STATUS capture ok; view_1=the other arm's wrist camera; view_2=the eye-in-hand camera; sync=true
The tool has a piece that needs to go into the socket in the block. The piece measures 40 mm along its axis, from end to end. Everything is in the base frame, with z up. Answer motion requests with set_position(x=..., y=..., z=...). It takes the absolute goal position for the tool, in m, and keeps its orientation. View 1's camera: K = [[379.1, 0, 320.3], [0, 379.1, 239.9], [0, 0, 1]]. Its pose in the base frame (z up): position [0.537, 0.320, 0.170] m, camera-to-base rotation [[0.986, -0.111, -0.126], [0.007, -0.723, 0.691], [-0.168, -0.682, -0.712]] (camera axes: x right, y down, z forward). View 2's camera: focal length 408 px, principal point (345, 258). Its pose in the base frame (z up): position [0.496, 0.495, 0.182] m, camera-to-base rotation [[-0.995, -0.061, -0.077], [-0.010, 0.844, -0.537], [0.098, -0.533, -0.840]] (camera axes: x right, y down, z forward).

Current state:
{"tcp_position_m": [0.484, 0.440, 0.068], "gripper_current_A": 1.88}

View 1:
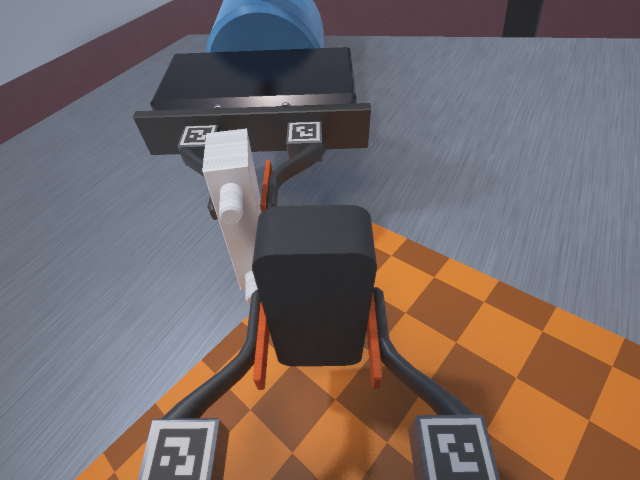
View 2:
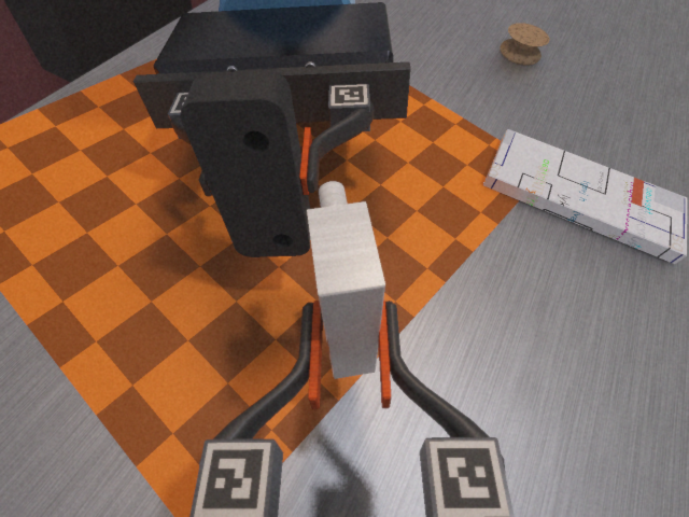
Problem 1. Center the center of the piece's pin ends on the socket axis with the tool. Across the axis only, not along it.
set_position(x=0.507, y=0.440, z=0.071)
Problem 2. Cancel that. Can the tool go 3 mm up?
set_position(x=0.484, y=0.440, z=0.071)
